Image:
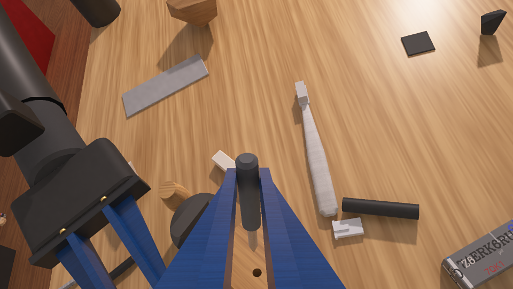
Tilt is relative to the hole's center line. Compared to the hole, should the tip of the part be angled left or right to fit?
Right.

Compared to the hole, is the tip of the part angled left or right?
Left.

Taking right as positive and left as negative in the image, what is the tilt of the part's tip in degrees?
-2°
